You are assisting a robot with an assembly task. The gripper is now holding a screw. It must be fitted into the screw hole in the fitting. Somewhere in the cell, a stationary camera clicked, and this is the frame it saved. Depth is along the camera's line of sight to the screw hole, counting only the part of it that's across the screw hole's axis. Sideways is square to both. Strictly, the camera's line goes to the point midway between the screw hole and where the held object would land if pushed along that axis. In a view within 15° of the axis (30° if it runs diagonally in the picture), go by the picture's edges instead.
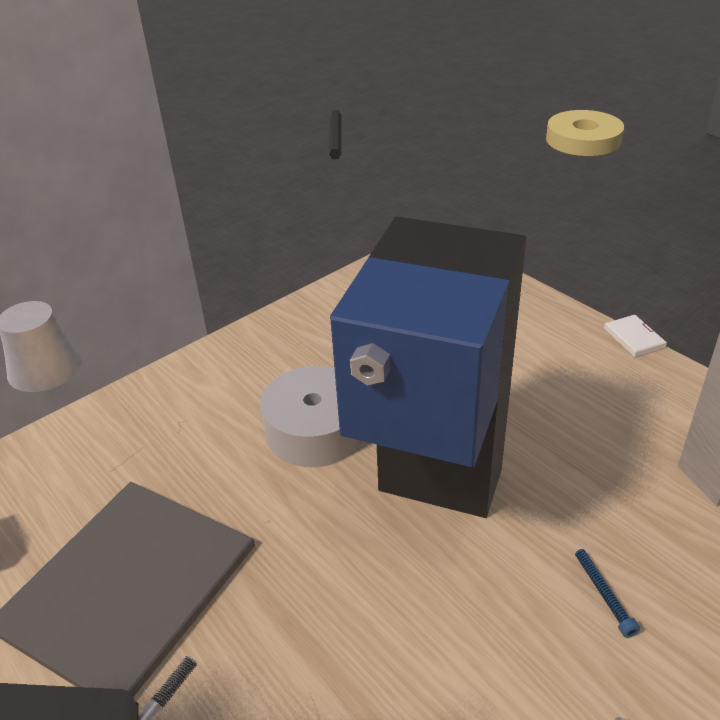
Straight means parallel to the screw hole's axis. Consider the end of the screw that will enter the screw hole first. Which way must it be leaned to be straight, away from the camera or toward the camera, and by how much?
Away from the camera, 9°
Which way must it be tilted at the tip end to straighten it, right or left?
left
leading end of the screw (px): [191, 660]
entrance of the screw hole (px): [366, 371]
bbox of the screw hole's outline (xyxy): [359, 365, 374, 377]
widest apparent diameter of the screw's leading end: 16 px
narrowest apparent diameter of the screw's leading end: 4 px
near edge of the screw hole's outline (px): [369, 366]
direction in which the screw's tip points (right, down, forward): [0.54, -0.61, 0.58]
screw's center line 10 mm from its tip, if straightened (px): [164, 708]
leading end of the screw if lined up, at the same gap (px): [204, 664]
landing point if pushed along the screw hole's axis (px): [357, 368]
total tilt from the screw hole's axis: 13°
